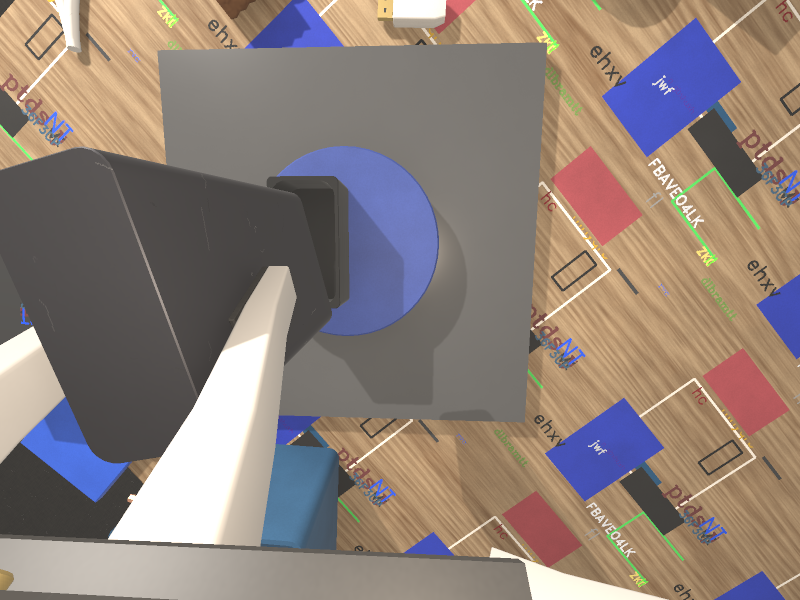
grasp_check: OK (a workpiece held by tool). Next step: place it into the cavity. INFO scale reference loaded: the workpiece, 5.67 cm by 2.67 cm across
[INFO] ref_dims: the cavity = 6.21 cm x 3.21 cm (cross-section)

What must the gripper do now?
Tilt the workpiece's rear end 5 degrees up in the image and 2 degrees closer to the camera, pivoting on its leading end. Roll it 13 degrees clockwise, as seen from its rear end. Shift the workpiece 9.6 mm up in the image and 2.0 mm farther from the camera. Then guide it straight in.
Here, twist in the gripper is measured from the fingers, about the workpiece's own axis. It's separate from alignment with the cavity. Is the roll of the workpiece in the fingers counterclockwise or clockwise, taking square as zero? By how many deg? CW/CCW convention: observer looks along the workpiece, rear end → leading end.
13 degrees counterclockwise
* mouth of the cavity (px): (303, 243)
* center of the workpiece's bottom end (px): (287, 264)
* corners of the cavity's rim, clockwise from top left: (270, 180), (334, 180), (336, 304), (275, 304)
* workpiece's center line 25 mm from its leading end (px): (259, 273)
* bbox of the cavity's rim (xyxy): [270, 180, 336, 304]
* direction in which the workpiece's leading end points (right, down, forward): [0.08, -0.21, 0.97]
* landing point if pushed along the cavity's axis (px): (308, 262)
